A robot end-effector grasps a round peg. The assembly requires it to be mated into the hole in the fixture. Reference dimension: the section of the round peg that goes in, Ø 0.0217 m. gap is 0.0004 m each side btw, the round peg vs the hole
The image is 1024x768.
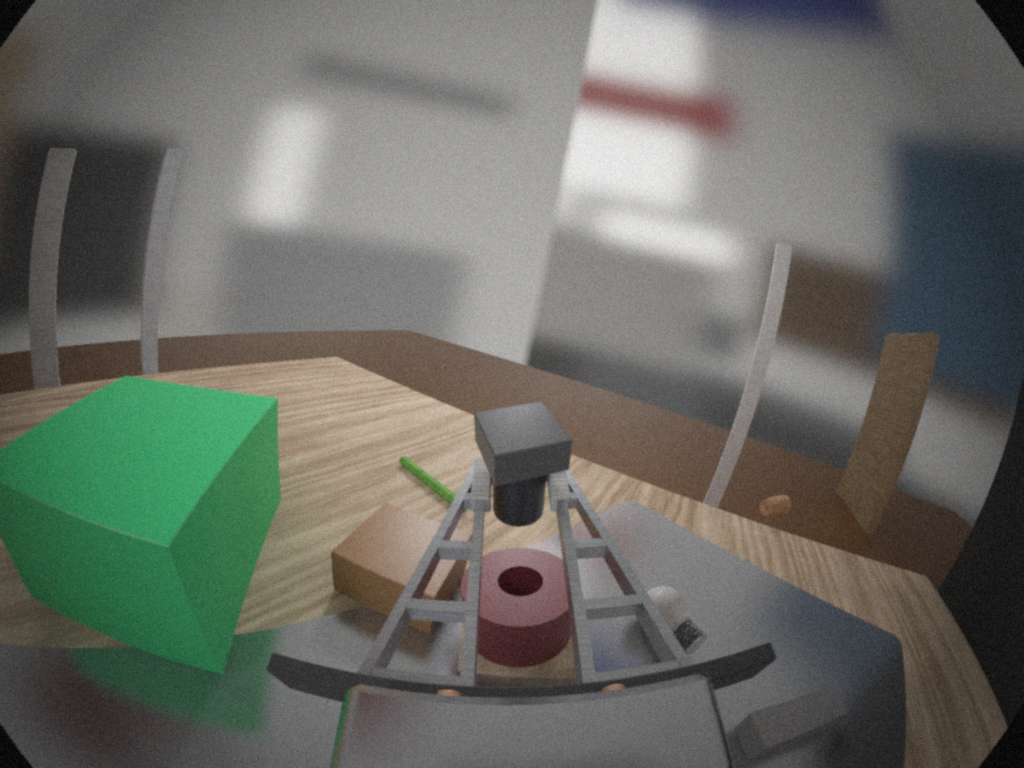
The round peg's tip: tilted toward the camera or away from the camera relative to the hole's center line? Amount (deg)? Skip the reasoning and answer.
Away, 14 degrees

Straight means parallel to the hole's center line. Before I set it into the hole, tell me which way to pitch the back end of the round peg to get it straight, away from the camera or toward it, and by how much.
Away from the camera by 14°

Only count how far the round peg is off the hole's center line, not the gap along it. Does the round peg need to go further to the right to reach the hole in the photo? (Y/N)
Y

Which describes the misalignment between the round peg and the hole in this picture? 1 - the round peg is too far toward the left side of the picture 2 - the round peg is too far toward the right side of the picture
1

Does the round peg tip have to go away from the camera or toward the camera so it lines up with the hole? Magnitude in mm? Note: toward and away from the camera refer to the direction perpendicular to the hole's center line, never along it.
Away, 2 mm
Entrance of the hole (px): (520, 580)
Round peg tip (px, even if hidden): (518, 511)
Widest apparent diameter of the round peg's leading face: 41 px
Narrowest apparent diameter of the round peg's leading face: 29 px
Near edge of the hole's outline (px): (520, 596)
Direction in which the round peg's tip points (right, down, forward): [0.00, 0.88, 0.47]
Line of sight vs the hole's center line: 46 degrees
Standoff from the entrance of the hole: 44 mm
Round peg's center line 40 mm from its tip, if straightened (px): (518, 424)
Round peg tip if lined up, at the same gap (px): (521, 508)
